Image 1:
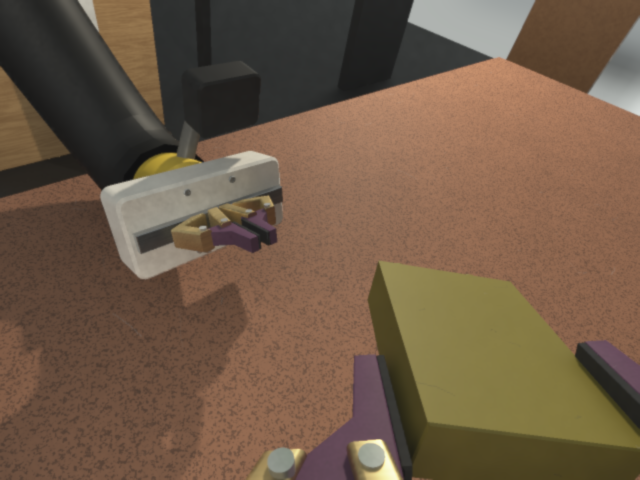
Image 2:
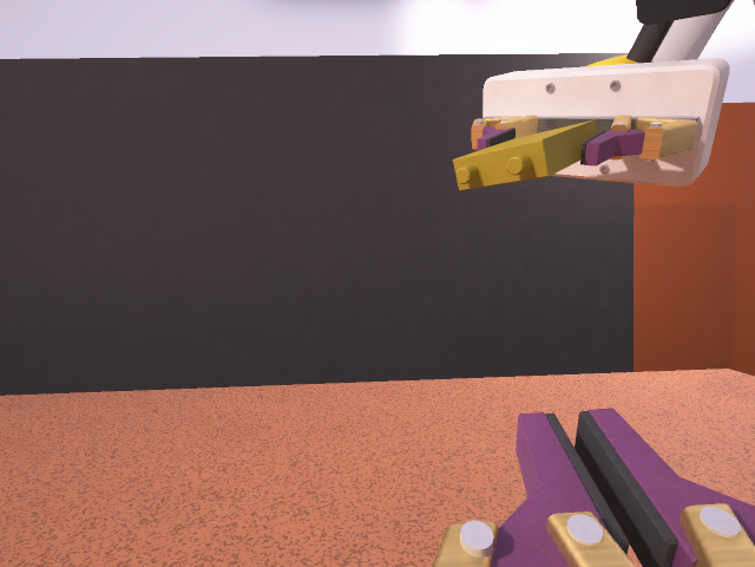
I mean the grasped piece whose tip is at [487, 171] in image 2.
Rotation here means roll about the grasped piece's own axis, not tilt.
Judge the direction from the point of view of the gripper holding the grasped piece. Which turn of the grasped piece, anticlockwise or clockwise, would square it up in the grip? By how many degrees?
Anticlockwise, 14°

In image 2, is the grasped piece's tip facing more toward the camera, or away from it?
Toward

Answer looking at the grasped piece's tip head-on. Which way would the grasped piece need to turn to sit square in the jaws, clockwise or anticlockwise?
Clockwise

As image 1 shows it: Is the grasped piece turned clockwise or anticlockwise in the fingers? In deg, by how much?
Clockwise, 14°

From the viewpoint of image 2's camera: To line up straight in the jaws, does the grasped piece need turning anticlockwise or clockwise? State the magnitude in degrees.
Clockwise, 14°
